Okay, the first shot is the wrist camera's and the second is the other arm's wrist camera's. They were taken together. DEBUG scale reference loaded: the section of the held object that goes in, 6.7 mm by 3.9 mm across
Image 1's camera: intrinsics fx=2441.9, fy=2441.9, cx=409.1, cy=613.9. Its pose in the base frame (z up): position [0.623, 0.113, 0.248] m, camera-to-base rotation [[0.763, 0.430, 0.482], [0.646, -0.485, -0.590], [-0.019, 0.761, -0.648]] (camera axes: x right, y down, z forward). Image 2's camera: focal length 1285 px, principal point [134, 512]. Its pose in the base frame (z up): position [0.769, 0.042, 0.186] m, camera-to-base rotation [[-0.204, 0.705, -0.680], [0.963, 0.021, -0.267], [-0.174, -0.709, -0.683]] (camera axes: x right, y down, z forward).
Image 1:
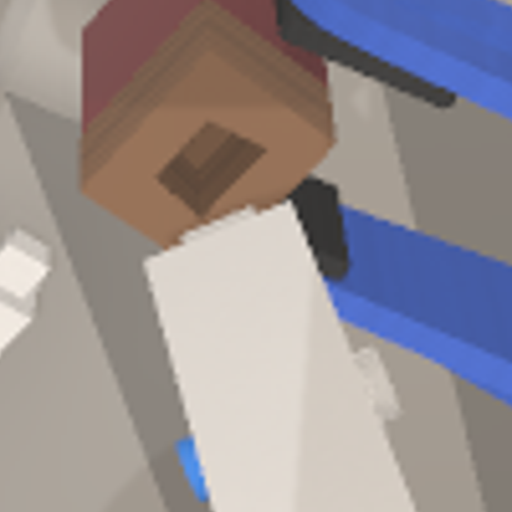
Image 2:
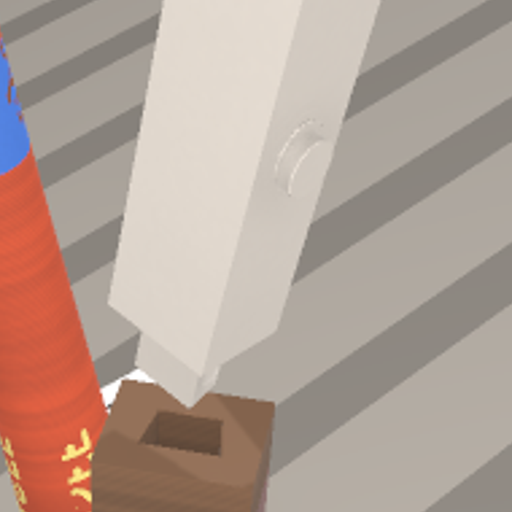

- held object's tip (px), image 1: [226, 242]
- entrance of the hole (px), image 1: [208, 168]
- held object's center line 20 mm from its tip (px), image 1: [273, 380]
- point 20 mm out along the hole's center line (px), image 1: [217, 328]
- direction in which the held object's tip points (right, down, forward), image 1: [-0.21, -0.56, 0.80]
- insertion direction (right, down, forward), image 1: [-0.09, -0.67, 0.74]
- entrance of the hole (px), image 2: [184, 431]
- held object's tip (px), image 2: [177, 378]
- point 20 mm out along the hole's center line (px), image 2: [189, 247]
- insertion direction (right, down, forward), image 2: [0.01, 0.70, 0.72]
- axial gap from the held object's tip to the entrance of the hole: 8 mm
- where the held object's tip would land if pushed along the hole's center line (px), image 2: [175, 442]
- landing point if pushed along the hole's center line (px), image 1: [222, 185]
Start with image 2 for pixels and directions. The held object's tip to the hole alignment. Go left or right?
right
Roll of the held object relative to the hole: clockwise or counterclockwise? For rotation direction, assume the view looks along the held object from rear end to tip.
clockwise
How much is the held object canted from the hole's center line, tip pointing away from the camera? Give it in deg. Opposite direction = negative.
2
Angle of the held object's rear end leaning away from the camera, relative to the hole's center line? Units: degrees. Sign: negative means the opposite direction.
-2
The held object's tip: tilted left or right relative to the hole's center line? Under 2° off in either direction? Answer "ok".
left
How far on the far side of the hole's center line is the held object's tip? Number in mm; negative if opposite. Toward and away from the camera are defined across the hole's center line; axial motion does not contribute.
-2
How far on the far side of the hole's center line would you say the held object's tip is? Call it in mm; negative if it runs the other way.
-2
